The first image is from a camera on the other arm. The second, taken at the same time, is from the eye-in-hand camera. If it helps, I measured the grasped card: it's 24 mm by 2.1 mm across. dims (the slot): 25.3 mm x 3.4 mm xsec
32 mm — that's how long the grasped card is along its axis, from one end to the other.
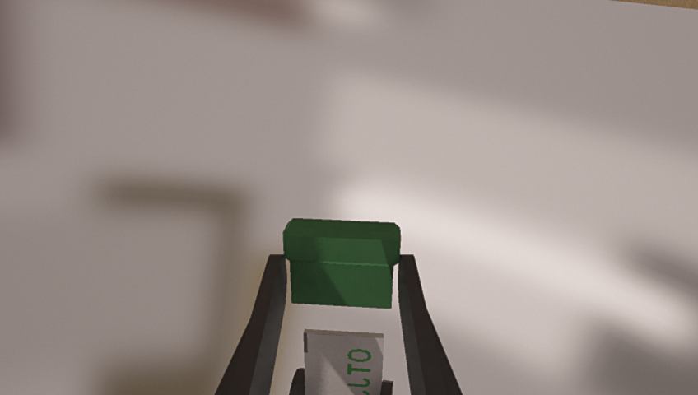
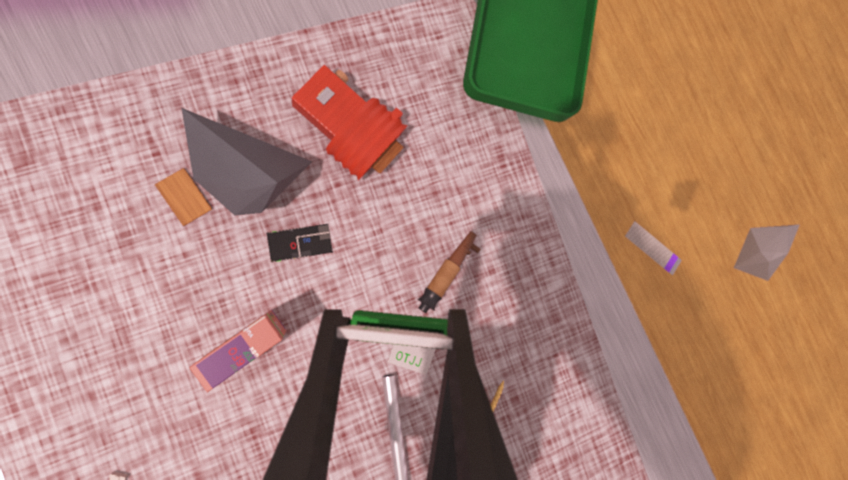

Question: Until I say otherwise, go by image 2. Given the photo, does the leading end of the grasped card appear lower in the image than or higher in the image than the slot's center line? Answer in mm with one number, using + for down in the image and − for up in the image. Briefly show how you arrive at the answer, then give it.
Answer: Leading end at (397, 333), slot at (399, 331)
Gap along the axis ≈ 11.4 mm
Pushed straight in, it lands at (397, 331)
Its miss has a component of 0.5 px down in the image
Scale that way ≈ 3.53 px/mm
Offset = 0.5 / 3.53 = 0.1 mm
So: 0.1
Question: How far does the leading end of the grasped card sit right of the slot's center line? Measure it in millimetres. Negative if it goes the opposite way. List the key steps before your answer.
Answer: Leading end at (397, 333), slot at (399, 331)
Gap along the axis ≈ 11.4 mm
Pushed straight in, it lands at (397, 331)
Its miss has a component of 2.1 px left
Scale that way ≈ 3.47 px/mm
Offset = 2.1 / 3.47 = 0.6 mm
So: -0.6
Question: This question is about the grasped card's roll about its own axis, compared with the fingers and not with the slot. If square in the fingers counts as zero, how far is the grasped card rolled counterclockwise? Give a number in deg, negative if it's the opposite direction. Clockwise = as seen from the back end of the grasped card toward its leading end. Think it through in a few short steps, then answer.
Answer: Across its leading end, its midline runs from (352, 328) to (441, 338)
Square in the fingers, that would run from (352, 333) to (442, 333)
So it's rolled about 6° clockwise
So: -6
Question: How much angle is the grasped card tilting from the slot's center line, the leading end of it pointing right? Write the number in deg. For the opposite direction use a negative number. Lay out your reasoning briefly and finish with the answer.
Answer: Leading end at (397, 333)
30 mm back along its center line: (394, 338)
If it were straight, that would be at (394, 339)
The difference has a component of 0.2 px left
At about 4.78 px/mm, that's 0.2 / 4.78 = 0.0 mm
Its back end leans asin(0.0 / 30) = 0° that way
So: 0
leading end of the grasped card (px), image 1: (343, 333)
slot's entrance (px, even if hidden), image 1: (342, 300)
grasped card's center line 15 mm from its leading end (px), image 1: (343, 372)
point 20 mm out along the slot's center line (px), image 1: (341, 355)
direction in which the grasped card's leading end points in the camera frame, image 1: [0.01, -0.93, -0.36]
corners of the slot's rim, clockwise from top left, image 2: (356, 321), (444, 329), (442, 341), (355, 332)
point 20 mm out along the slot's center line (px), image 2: (399, 334)
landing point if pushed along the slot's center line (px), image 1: (343, 300)
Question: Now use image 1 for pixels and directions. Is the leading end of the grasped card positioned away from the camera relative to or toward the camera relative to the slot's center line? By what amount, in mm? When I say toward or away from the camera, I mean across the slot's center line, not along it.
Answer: 0.3 mm toward
